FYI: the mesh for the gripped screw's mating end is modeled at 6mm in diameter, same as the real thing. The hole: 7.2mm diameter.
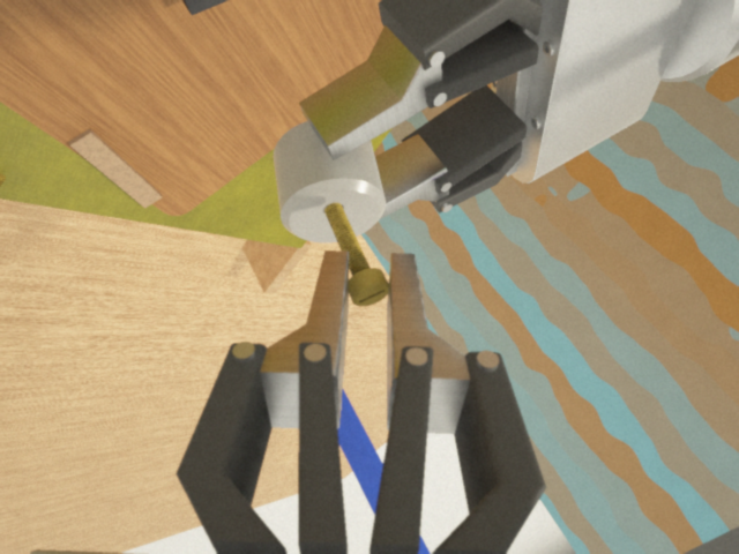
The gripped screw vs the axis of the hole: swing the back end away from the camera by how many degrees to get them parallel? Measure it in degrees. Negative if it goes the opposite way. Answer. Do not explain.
4
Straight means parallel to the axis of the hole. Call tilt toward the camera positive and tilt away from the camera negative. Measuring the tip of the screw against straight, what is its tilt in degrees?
-4°
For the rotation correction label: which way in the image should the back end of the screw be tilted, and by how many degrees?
Left, 11°
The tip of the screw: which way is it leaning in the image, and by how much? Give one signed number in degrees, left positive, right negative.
11°
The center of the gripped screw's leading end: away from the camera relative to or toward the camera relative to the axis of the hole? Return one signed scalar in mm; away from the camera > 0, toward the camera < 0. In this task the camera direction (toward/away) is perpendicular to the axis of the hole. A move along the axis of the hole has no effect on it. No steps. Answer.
-7
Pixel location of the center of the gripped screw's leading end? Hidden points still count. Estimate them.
[332, 208]
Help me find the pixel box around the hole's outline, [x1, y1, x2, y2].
[322, 203, 344, 215]
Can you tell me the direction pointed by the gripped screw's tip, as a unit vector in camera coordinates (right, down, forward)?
[-0.36, -0.79, 0.49]
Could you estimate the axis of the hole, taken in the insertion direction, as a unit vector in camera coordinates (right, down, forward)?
[-0.18, -0.88, 0.44]
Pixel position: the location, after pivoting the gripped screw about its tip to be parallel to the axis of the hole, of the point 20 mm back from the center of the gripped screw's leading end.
[343, 263]
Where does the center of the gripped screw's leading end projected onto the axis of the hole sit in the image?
[335, 220]
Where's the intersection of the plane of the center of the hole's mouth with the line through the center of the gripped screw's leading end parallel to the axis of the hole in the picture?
[331, 197]
